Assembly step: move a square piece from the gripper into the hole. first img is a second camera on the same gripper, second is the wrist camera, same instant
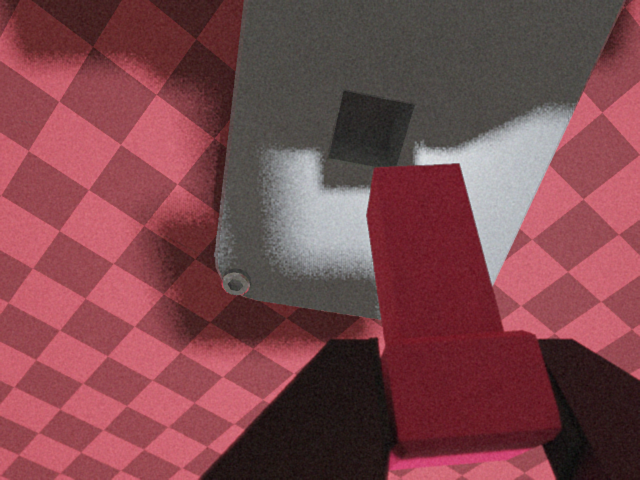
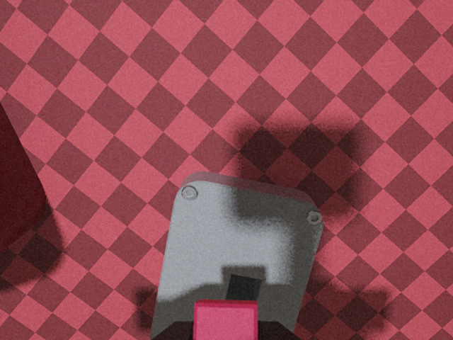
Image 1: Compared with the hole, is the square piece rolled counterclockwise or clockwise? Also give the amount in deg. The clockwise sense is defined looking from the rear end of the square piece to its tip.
12 deg counterclockwise
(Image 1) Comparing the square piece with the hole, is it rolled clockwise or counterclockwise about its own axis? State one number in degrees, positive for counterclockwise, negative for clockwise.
+12
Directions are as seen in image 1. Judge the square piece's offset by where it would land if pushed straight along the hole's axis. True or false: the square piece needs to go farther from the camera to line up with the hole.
False
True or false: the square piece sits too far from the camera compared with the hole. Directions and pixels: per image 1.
True
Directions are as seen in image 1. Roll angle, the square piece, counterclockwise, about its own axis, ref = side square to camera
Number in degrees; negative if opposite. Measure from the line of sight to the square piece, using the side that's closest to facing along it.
-15
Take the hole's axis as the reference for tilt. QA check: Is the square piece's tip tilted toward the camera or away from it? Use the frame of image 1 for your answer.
The tip is tilted 28° toward the camera.
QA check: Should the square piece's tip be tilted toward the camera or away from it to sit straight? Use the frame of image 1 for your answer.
The tip should be tilted 28° away from the camera.
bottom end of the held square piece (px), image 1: (409, 188)
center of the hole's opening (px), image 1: (370, 133)
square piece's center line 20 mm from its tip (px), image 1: (433, 308)
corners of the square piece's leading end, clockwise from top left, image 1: (373, 166), (459, 161), (441, 208), (365, 213)
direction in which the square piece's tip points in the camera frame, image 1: [-0.08, -0.87, 0.49]
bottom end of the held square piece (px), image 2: (233, 317)
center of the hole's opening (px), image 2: (243, 291)
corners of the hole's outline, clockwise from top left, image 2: (231, 274), (262, 280), (255, 307), (225, 301)
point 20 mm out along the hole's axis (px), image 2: (245, 320)
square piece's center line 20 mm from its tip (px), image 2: (229, 326)
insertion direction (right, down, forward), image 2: [0.00, -0.25, 0.97]
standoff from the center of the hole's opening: 20 mm
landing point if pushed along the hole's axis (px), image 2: (232, 288)
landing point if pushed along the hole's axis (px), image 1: (394, 140)
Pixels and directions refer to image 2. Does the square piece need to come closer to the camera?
No.
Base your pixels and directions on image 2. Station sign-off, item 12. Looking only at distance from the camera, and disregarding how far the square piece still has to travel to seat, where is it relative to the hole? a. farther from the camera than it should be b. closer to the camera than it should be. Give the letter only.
b
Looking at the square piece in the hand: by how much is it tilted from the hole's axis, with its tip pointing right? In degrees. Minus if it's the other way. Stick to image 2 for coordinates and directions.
+3
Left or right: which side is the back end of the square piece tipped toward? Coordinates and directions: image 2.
Left
